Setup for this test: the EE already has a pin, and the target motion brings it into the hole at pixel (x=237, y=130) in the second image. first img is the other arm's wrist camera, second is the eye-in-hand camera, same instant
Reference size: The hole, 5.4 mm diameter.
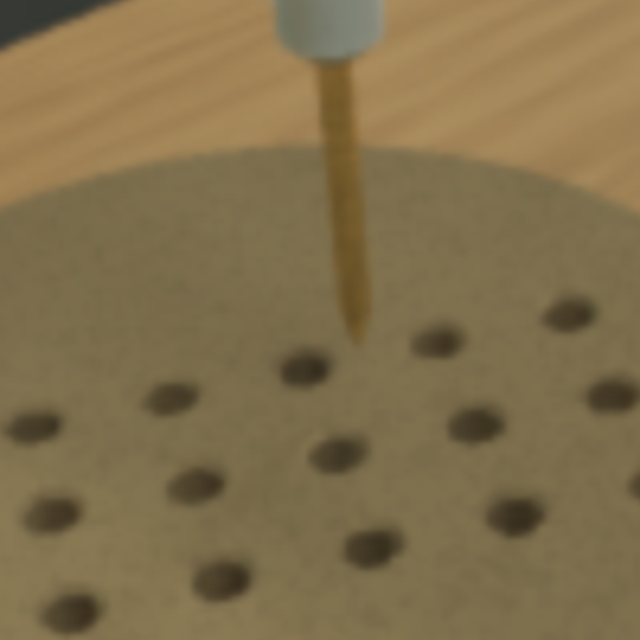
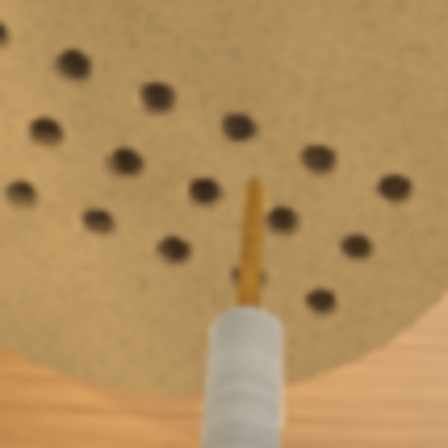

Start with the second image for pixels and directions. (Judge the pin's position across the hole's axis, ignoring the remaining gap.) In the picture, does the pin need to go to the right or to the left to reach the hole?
It needs to go to the left.
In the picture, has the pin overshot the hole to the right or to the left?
It has overshot to the right.
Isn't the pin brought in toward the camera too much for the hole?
No
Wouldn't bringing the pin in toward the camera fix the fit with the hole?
Yes
